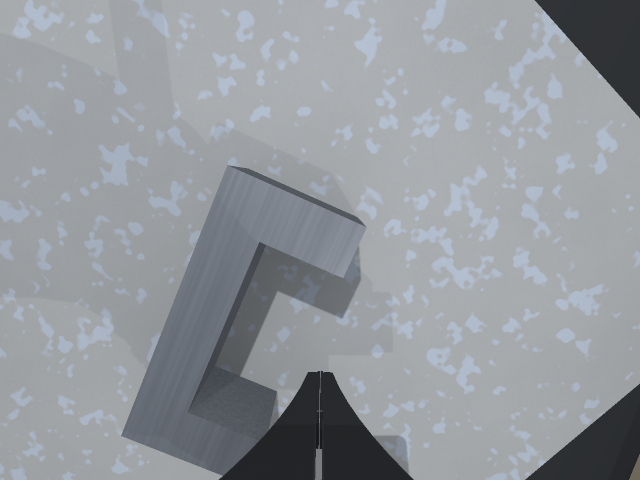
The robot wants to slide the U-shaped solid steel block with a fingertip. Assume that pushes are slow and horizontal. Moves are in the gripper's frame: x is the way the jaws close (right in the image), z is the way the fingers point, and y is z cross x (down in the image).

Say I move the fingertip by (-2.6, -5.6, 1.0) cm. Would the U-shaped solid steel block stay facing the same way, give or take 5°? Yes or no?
No

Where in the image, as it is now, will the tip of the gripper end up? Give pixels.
(244, 227)

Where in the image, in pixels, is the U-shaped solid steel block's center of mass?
(232, 312)

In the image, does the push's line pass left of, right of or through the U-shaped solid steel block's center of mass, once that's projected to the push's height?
Right of it
